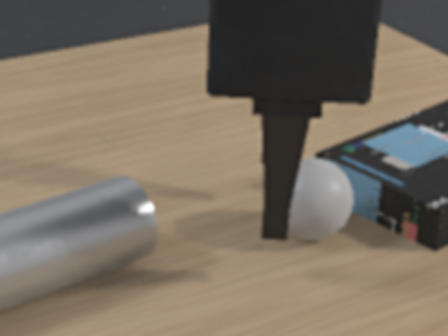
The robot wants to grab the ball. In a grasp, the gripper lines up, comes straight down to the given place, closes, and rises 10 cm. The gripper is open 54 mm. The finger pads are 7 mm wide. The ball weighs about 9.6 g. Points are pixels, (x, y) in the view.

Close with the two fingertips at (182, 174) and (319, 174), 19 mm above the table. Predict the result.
A finger hits the ball on the way in.
